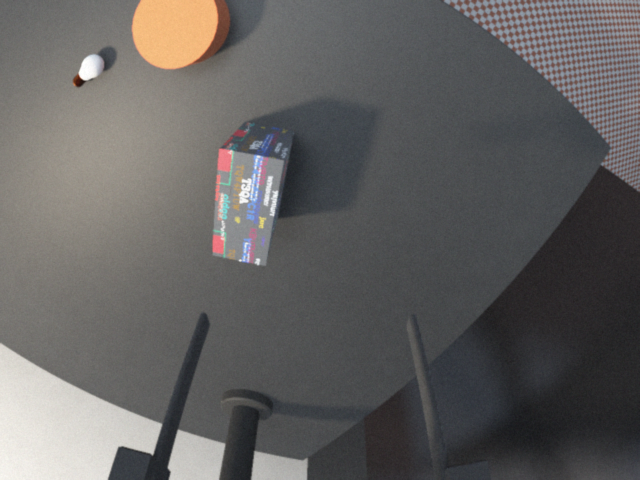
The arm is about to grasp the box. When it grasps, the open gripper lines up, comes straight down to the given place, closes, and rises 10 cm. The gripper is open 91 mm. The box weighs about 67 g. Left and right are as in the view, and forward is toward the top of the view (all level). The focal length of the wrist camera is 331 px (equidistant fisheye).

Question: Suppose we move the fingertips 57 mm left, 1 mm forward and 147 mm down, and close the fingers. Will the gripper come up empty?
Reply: No.
